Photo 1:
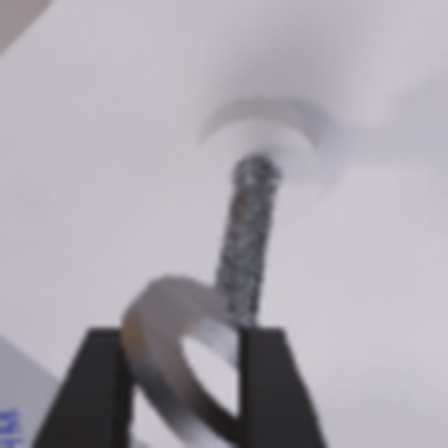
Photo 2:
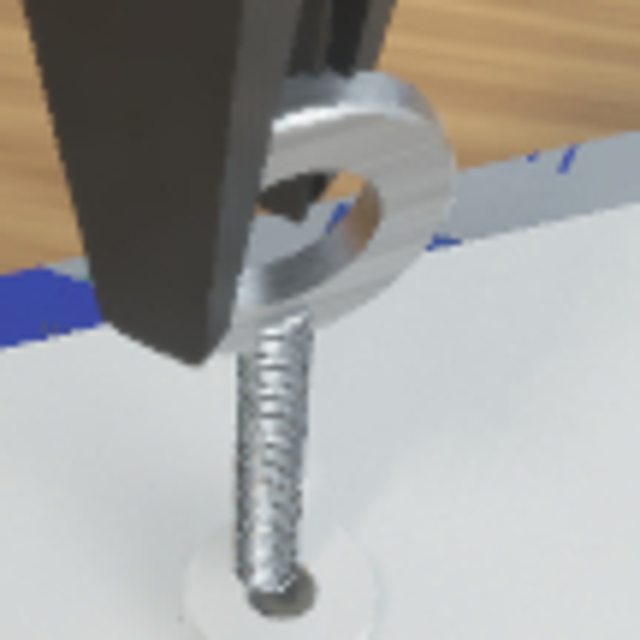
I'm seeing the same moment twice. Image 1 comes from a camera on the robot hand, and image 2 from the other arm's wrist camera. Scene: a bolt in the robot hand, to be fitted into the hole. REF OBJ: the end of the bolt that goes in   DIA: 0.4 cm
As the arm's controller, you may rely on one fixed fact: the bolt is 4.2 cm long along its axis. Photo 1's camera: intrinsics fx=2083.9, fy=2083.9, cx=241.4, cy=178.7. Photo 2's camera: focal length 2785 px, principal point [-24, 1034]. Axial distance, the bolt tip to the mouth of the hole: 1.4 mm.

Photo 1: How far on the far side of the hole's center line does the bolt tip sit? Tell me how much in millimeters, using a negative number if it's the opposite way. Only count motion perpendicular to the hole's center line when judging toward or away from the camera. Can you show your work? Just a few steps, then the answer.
Photo 1: tip at [257, 172], hole at [257, 176]
Photo 2: tip at [265, 566], hole at [280, 588]
Let g be the gap along the axis, d the offset away from photo 1's camera, and s the offset to the right in photo 1
s ≈ 0.1 mm
In photo 1 it looks -0.4 mm out along the axis: 0.47 g + 0.88 d = -0.4
In photo 2 it looks 1.2 mm out along the axis: 0.57 g - 0.29 d + 0.77 s = 1.2
Solving: g = 1.4 mm, d = -1.2 mm
Answer: -1.2
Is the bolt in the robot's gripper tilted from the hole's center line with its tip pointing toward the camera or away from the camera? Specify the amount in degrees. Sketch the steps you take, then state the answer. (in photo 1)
If it were straight, the bolt would be seen about 28° from end-on
It's seen about 28° from end-on
Its tail end leans 28 - 28 = 0°
Answer: 0°
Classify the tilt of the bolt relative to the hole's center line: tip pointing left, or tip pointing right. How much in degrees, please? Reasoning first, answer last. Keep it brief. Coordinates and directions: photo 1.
Tip at [257, 172]
30 mm back along its center line: [225, 358]
If it were straight, that would be at [262, 362]
The difference has a component of 36.7 px left
At about 13.4 px/mm, that's 36.7 / 13.4 = 2.7 mm
Its tail end leans asin(2.7 / 30) = 5° that way, so its tip points right
Answer: Right, 5°
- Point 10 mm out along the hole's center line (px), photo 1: [258, 233]
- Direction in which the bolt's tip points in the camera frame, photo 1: [0.09, -0.47, 0.88]
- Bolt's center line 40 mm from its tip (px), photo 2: [284, 125]
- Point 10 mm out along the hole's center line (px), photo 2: [294, 487]
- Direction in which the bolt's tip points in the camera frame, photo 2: [0.07, 0.36, 0.93]
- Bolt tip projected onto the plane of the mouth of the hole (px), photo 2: [263, 579]
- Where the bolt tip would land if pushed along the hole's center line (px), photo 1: [257, 164]
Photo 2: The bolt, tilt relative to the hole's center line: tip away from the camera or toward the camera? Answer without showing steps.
Away
